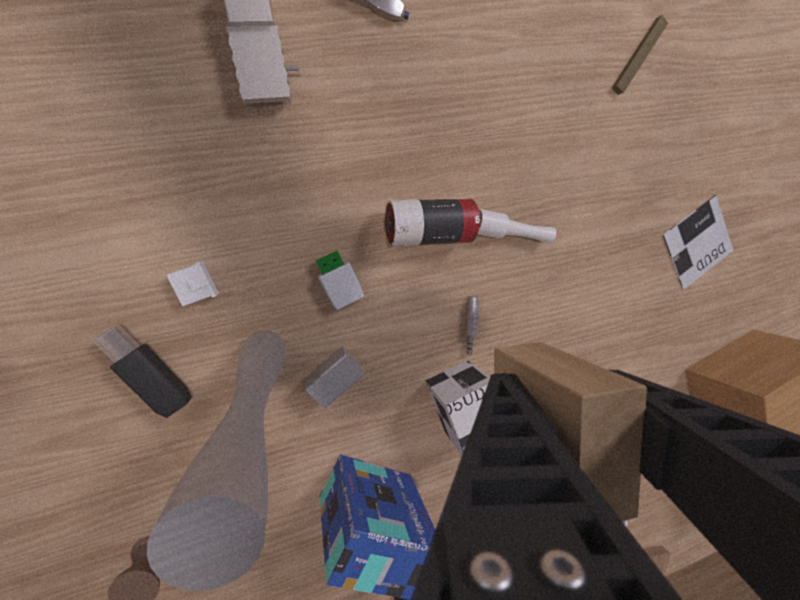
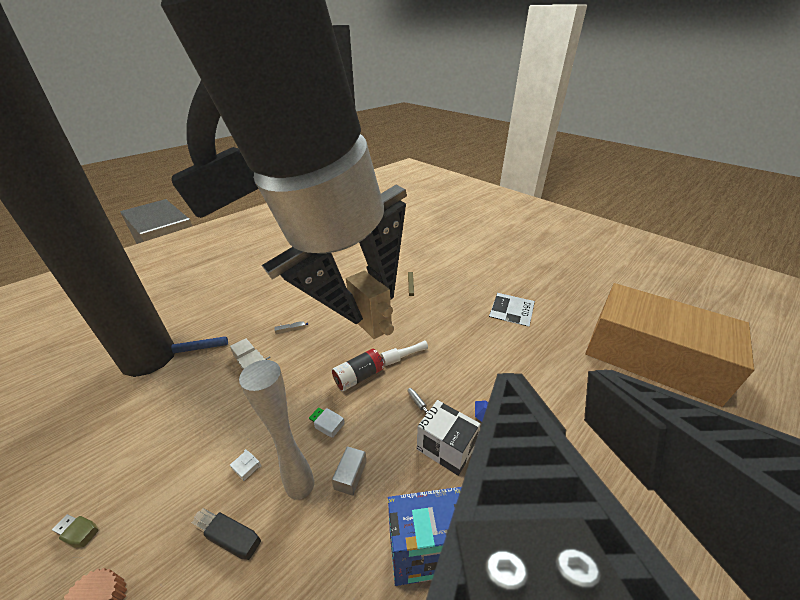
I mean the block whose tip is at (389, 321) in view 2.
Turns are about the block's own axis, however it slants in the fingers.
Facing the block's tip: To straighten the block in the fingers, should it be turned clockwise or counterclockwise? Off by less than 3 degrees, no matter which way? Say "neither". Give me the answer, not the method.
counterclockwise
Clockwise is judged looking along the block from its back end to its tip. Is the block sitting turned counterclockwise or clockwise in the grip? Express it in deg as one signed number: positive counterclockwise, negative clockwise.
14
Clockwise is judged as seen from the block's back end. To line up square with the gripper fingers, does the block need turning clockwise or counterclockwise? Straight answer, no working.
clockwise
